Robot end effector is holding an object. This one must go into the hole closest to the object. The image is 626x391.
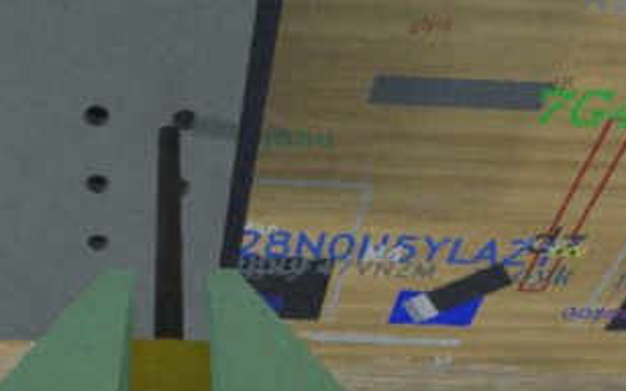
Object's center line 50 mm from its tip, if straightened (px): (168, 355)
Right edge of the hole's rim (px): (197, 120)
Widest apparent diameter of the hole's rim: 25 px
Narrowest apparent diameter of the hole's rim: 21 px
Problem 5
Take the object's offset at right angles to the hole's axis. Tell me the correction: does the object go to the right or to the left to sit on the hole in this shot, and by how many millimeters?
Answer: To the right, 3.0 millimeters
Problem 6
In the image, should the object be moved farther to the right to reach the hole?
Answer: Yes
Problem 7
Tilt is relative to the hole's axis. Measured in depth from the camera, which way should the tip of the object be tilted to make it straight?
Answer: Away from the camera
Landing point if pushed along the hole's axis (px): (169, 121)
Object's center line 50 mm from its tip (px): (168, 373)
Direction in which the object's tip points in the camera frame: [0.00, -0.67, 0.75]
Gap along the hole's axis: 3.6 mm
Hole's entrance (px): (184, 120)
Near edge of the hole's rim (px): (184, 109)
